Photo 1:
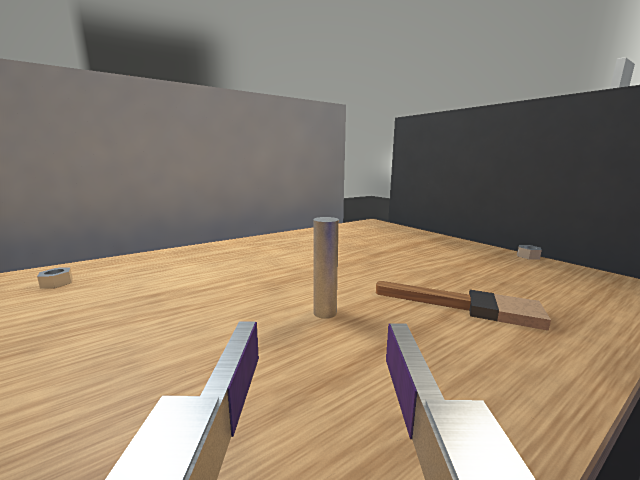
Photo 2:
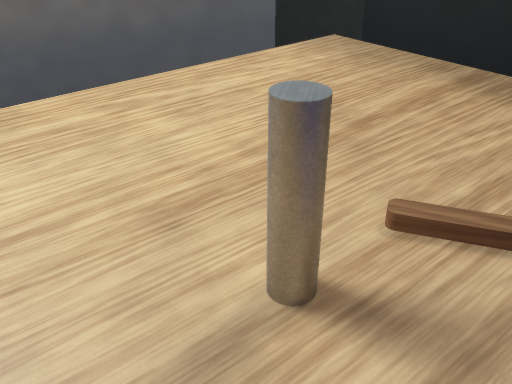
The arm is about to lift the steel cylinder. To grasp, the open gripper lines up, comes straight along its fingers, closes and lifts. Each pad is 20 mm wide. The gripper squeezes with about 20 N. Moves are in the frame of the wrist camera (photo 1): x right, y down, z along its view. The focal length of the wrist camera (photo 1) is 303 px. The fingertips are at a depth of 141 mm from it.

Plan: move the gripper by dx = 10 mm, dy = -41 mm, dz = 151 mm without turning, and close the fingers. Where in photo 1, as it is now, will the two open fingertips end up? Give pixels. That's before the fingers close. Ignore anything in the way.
[300, 245] and [362, 246]

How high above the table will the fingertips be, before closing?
84 mm

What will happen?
The fingers miss it, and close on air.

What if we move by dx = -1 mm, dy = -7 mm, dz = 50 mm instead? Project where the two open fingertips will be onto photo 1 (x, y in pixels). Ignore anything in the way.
[271, 303] and [367, 304]

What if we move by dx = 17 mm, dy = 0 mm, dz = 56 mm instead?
[301, 312] and [393, 313]
